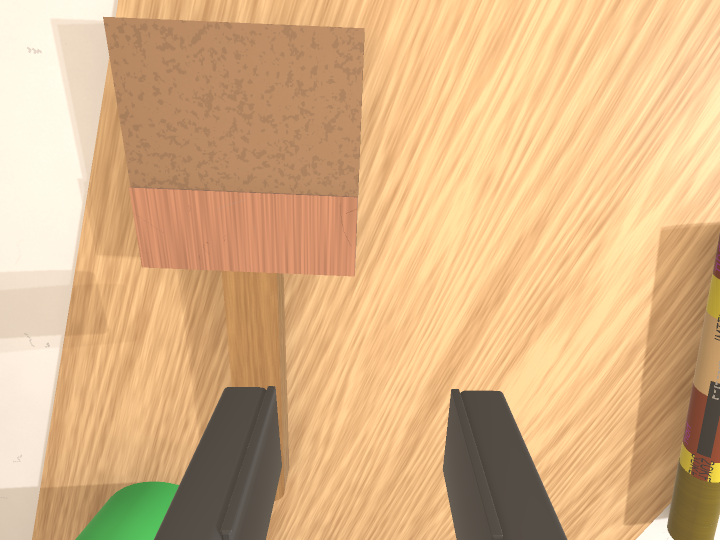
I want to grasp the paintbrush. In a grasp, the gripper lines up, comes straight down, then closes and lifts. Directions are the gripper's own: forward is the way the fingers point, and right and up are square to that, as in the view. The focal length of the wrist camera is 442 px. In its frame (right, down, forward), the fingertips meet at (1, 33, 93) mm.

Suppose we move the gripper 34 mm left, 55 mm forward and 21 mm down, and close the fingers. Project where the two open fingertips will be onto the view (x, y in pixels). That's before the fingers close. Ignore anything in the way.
(214, 358) and (316, 360)

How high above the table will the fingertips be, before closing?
16 mm

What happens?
The fingers miss it, and close on air.
